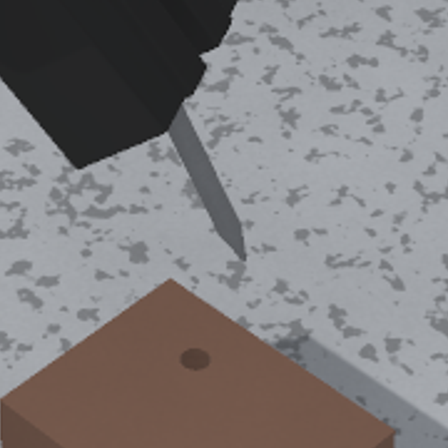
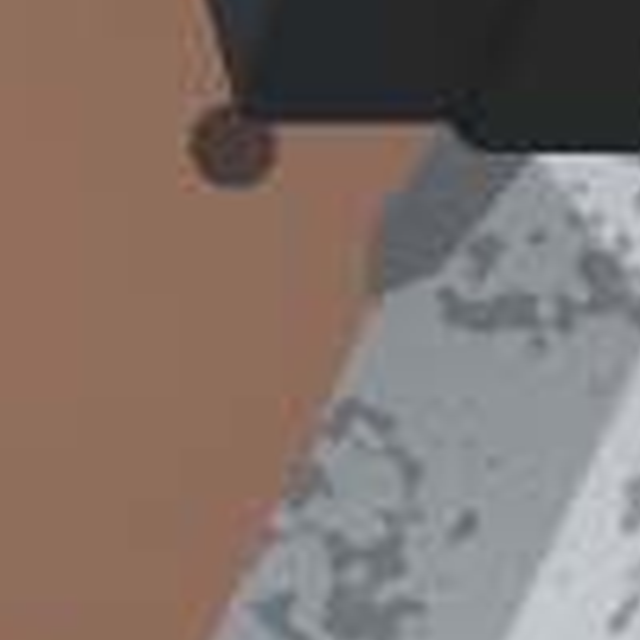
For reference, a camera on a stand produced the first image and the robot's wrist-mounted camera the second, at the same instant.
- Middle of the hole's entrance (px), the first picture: x=195, y=359
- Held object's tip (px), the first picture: x=244, y=260
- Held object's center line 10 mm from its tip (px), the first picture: x=209, y=188
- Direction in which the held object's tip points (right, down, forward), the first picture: [0.43, 0.85, 0.31]
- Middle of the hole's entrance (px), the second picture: x=233, y=146
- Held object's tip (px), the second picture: x=369, y=293
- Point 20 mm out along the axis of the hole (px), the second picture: x=396, y=135
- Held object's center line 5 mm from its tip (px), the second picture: x=417, y=232
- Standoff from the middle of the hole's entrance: 17 mm
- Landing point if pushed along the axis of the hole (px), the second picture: x=231, y=284
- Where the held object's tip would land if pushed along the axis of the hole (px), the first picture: x=241, y=371
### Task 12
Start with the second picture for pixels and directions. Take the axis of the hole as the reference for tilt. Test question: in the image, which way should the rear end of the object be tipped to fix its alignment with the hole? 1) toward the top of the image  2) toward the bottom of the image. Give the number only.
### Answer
2
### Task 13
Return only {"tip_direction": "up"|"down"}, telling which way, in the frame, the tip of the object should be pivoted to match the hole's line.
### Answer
{"tip_direction": "up"}
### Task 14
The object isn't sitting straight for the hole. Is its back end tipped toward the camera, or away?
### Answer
Away
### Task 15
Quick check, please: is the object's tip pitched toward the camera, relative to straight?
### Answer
Yes
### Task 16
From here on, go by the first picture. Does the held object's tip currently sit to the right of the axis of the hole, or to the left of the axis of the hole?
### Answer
Right
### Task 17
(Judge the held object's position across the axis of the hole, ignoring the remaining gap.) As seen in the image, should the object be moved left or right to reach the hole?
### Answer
Left
